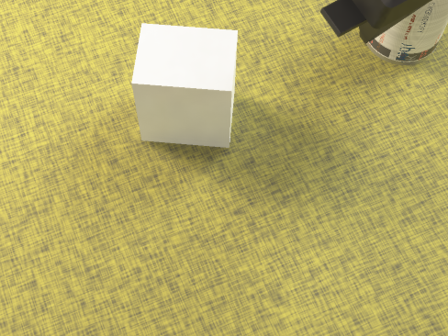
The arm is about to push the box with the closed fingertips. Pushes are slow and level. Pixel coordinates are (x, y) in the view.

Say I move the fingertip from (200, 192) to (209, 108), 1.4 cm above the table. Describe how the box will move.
It slides, and turns counterclockwise by about 40° (seen from above).

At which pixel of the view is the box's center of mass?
(187, 88)

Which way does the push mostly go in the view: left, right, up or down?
up
